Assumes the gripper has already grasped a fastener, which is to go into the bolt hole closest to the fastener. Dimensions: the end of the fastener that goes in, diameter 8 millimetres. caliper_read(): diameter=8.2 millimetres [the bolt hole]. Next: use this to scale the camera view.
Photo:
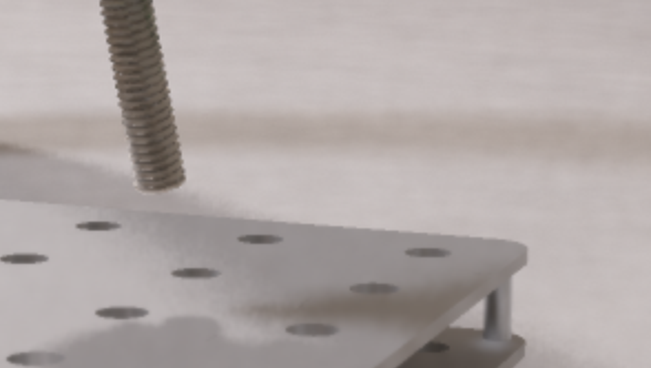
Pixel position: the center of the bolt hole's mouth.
(122, 312)
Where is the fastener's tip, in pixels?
(160, 184)
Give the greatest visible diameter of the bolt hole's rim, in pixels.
54 px
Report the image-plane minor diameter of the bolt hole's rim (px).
12 px
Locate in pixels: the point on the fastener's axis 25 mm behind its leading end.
(131, 29)
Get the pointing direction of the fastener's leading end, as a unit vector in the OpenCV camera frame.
[0.13, 0.91, 0.39]
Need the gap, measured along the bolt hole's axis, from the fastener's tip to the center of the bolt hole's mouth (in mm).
20 mm
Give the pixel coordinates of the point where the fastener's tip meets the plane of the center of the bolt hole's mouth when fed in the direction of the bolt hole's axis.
(160, 313)
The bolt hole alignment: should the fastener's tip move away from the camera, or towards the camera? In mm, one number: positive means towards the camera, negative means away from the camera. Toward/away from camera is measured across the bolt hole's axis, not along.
-1
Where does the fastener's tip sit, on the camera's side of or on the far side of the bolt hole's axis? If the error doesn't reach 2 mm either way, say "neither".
neither
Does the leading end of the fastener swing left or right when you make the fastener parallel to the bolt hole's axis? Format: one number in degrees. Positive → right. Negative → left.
-10
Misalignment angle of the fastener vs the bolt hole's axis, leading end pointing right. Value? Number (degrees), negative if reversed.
+10
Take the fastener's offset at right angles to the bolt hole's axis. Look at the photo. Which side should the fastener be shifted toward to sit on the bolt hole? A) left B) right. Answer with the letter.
A
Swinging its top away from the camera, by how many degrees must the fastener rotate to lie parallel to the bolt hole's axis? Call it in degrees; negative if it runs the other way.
+12
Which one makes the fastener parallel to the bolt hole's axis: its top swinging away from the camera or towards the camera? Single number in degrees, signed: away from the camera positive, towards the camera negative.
+12
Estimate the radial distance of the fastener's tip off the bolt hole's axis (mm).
6 mm
